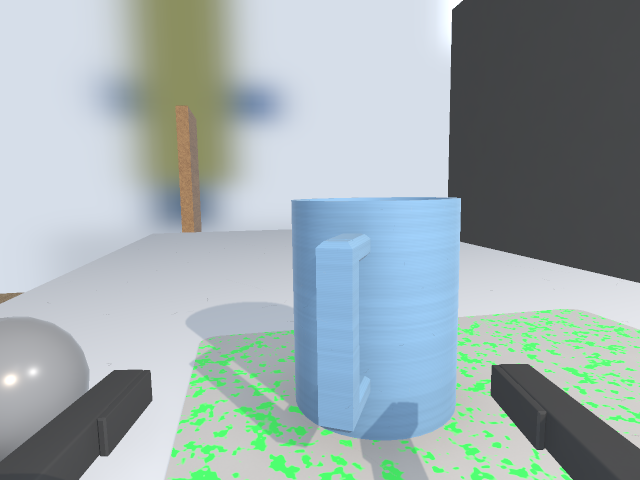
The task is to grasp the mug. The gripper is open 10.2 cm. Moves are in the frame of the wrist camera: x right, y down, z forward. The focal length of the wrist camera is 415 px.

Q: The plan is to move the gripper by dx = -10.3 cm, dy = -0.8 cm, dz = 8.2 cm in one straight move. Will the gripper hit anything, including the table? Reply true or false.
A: true

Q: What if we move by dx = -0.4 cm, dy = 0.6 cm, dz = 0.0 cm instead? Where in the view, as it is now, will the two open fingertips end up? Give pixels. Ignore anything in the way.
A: [139, 404] and [477, 399]
